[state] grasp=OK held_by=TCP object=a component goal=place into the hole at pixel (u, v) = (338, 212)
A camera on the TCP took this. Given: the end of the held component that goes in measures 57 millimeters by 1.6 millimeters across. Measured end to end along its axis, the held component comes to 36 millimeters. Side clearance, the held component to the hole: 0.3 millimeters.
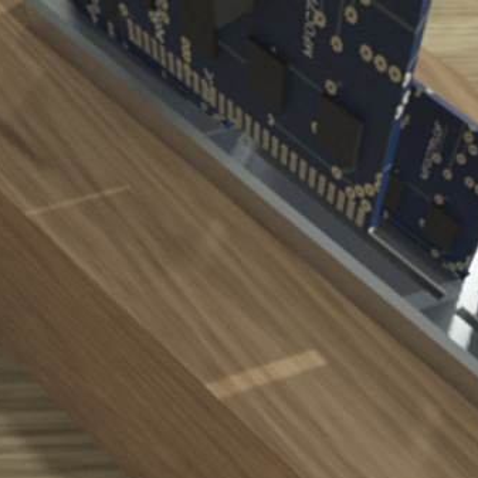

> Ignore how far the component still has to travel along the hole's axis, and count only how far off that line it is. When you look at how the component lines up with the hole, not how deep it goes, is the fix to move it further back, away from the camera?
Yes

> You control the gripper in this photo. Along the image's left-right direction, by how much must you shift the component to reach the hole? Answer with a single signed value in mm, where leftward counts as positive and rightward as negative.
-19 mm

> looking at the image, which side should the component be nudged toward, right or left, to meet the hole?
right

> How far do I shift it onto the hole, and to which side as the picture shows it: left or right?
19 mm to the right

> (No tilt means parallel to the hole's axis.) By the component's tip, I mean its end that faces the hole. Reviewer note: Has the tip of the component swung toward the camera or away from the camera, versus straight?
The tip has swung 2° away from the camera.

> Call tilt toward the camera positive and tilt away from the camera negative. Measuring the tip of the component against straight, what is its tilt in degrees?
-2°

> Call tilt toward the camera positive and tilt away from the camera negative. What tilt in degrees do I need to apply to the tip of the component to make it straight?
+2°
